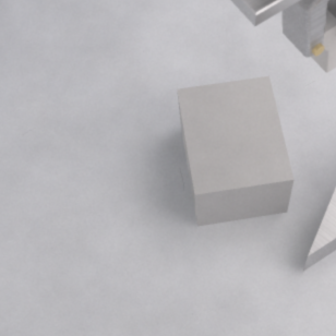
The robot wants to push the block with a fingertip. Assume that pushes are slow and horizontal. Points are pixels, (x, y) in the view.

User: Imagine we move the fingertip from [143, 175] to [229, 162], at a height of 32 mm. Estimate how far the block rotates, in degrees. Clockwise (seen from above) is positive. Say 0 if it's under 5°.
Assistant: -33
